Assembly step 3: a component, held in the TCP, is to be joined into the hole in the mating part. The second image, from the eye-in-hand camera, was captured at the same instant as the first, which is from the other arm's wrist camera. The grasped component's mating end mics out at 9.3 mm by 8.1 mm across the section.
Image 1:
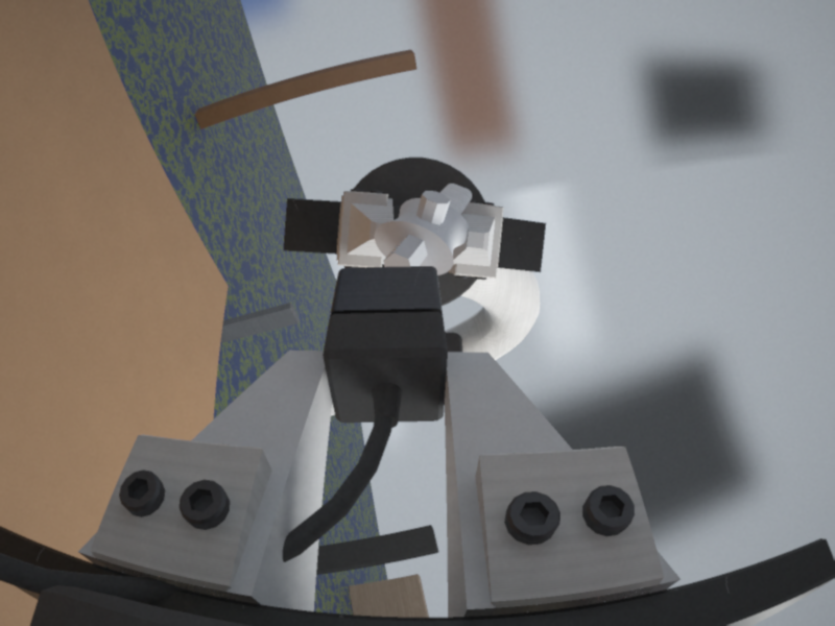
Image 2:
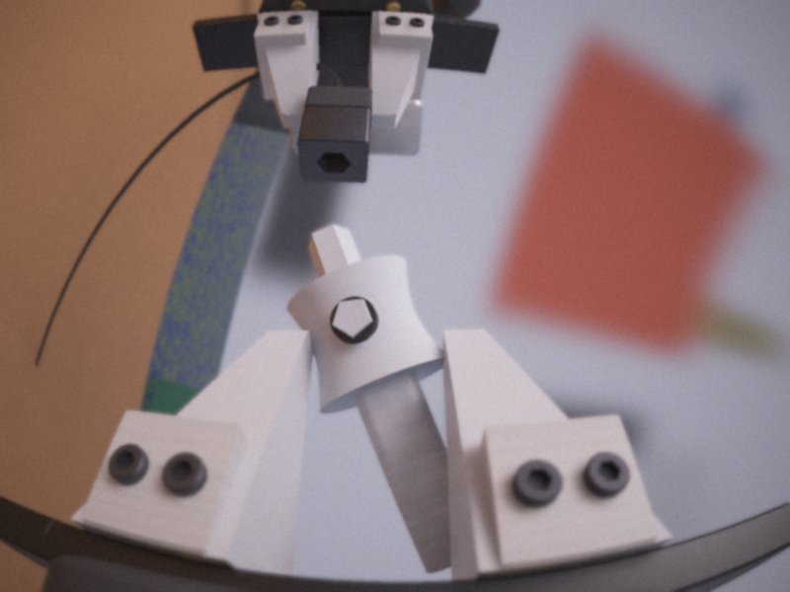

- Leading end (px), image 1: (397, 267)
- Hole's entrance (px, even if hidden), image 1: (388, 302)
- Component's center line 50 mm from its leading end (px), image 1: (447, 207)
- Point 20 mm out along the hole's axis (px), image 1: (390, 252)
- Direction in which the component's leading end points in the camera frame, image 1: [-0.32, 0.53, -0.78]
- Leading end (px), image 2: (328, 238)
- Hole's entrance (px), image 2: (333, 163)
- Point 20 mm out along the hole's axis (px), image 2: (327, 223)
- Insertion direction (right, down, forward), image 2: [0.00, -0.92, 0.40]
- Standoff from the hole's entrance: 31.1 mm
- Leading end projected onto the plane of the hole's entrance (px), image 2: (338, 133)
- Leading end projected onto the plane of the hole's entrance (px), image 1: (398, 344)
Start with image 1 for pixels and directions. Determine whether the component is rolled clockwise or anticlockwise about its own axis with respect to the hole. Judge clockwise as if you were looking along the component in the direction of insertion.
Anticlockwise
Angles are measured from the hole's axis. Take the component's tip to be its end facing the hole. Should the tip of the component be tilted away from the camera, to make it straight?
Yes
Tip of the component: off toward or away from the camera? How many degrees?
Toward, 3.4°
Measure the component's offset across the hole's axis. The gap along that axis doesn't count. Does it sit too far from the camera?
Yes.
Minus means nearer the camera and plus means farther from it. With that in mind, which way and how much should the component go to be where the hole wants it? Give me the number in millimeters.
-11.4 mm
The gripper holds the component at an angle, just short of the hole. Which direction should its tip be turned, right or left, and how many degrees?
Right, 21.2 degrees
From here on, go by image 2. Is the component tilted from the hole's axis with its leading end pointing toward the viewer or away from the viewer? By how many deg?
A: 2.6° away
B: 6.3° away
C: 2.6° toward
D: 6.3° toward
B
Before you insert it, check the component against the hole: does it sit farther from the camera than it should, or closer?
Closer
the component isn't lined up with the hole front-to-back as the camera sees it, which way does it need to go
back, away from the camera
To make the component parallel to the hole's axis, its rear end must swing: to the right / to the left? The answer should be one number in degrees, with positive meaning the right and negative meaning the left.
-20.5
